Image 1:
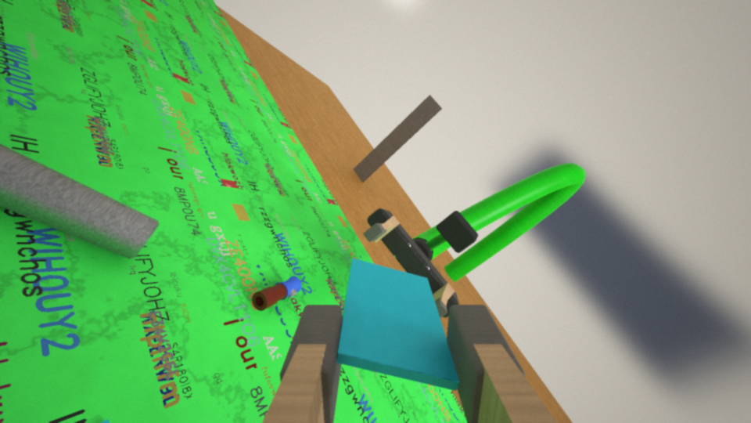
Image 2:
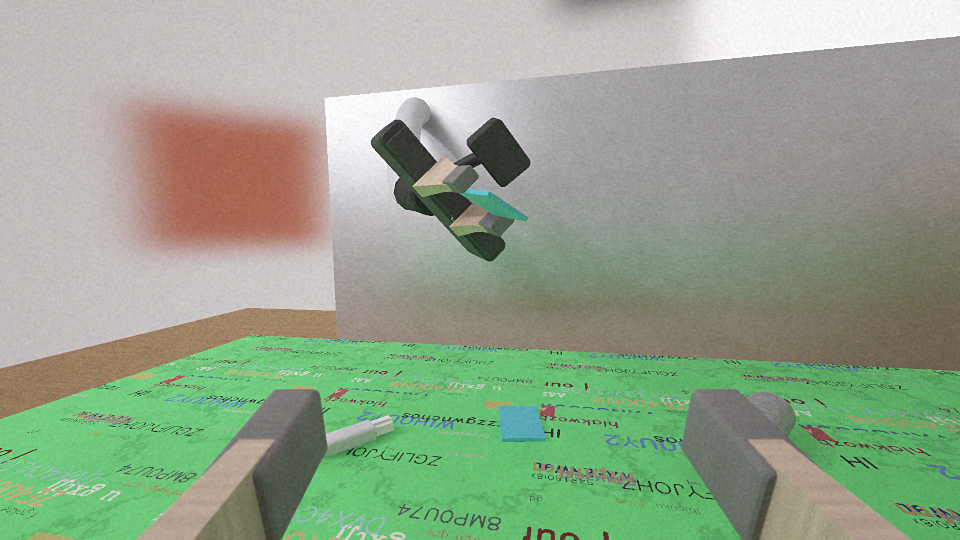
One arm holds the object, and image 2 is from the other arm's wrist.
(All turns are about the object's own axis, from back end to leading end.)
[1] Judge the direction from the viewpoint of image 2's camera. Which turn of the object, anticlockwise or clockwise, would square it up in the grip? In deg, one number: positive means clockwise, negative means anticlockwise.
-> +16
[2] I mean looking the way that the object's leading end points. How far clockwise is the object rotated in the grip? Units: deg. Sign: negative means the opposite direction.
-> +16
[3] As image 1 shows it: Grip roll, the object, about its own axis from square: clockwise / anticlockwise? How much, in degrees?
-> clockwise, 16°
